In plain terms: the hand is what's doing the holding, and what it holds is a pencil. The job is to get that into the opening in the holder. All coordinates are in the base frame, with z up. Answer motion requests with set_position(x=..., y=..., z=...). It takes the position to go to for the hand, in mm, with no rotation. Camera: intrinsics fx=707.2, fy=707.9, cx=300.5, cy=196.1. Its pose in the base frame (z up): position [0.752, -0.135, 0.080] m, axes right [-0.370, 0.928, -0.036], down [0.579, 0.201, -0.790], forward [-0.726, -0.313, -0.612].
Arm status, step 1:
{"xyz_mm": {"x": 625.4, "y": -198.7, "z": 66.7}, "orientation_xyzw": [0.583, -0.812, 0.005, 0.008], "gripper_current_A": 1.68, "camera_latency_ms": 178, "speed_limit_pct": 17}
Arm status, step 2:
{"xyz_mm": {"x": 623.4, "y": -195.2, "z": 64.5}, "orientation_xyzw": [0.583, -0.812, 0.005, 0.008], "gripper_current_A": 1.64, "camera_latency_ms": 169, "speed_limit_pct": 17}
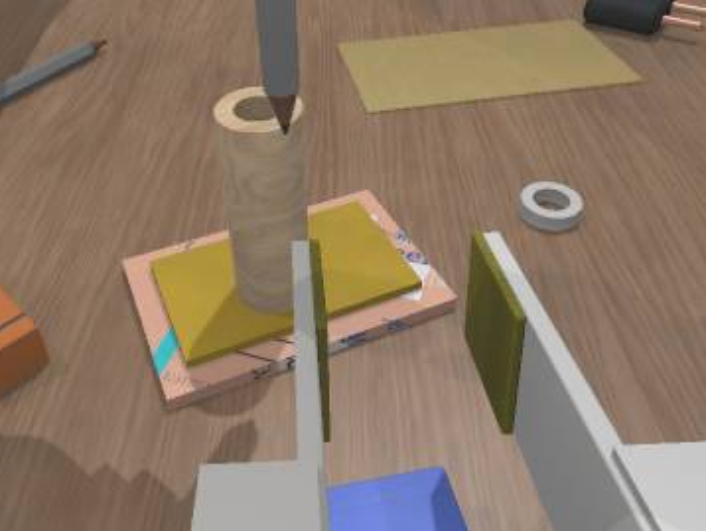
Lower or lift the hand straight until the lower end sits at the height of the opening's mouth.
set_position(x=623.4, y=-195.2, z=64.3)
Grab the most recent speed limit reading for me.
17%
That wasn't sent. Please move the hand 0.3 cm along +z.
set_position(x=623.4, y=-195.2, z=67.5)
